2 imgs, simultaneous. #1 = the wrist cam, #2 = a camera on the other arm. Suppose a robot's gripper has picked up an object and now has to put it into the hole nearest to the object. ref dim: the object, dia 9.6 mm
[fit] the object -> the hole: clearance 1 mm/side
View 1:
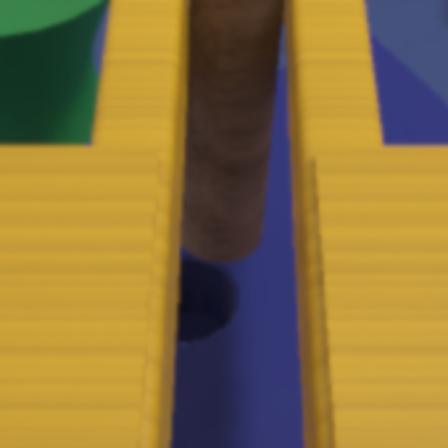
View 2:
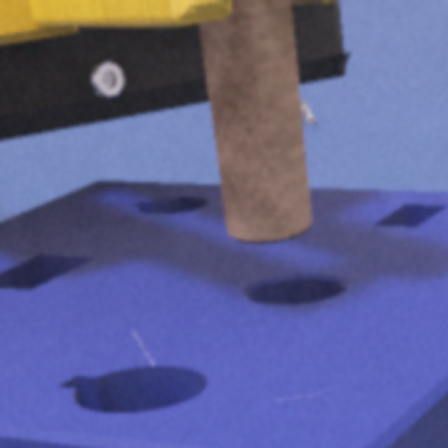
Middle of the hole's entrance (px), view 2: [296, 289]
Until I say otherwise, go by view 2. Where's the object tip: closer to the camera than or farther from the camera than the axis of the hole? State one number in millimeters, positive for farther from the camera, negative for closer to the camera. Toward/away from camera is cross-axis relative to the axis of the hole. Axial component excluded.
-4
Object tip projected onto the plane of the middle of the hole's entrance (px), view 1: [219, 283]
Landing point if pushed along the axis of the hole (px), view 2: [276, 299]
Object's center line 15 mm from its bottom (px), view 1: [227, 128]
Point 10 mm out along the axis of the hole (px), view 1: [183, 234]
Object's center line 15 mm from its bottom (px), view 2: [253, 91]
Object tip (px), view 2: [270, 231]
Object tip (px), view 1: [219, 235]
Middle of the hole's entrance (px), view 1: [185, 296]
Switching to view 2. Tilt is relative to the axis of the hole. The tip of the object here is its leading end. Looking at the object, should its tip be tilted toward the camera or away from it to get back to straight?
toward
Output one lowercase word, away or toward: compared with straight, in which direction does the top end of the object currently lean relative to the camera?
toward
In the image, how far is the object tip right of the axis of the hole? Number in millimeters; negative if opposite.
-2
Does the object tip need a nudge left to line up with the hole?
No
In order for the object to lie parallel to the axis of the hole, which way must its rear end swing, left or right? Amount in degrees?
1° right
